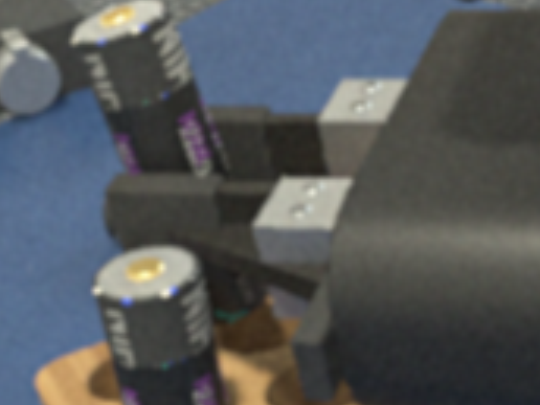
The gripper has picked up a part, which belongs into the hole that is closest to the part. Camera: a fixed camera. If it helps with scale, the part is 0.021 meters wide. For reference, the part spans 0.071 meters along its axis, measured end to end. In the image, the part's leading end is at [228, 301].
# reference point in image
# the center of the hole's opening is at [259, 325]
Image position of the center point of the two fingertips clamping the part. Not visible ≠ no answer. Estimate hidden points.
[150, 189]
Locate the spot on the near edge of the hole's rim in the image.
[264, 350]
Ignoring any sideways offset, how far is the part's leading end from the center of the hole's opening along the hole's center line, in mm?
8 mm
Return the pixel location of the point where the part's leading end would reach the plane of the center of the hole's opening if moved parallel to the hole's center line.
[234, 330]
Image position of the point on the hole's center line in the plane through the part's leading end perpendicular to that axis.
[253, 296]
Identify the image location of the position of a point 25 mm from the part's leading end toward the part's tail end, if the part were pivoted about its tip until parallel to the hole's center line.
[208, 203]
